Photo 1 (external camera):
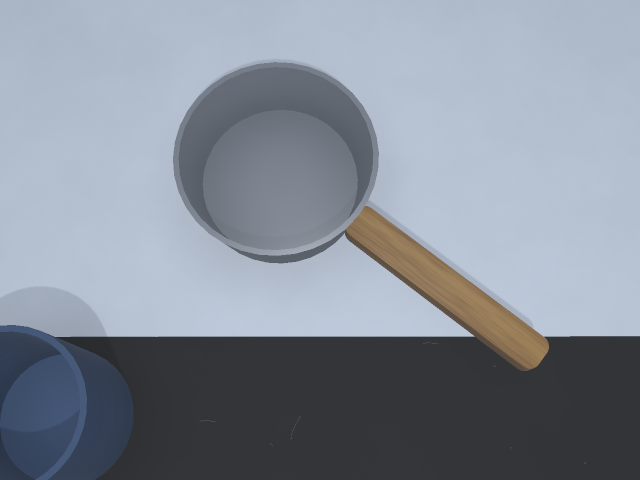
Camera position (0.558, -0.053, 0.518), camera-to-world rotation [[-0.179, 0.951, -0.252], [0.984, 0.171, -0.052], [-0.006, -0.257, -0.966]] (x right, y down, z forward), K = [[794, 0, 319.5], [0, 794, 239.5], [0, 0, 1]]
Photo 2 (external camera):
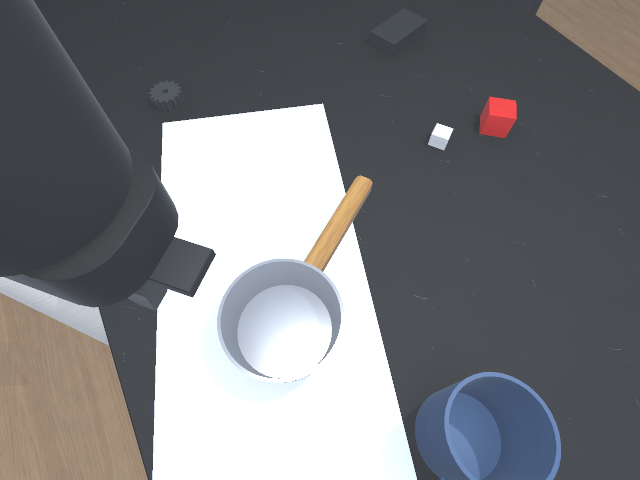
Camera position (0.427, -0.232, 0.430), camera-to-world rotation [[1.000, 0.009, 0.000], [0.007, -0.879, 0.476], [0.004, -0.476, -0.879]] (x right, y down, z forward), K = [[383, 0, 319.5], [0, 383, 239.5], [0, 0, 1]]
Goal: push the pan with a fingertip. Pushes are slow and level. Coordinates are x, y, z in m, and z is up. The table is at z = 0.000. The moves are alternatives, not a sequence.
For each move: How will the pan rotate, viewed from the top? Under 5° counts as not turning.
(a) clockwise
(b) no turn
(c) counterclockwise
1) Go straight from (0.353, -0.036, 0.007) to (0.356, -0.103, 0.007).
c
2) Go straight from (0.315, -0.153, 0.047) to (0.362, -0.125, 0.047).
b
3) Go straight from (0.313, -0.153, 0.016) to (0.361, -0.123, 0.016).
b
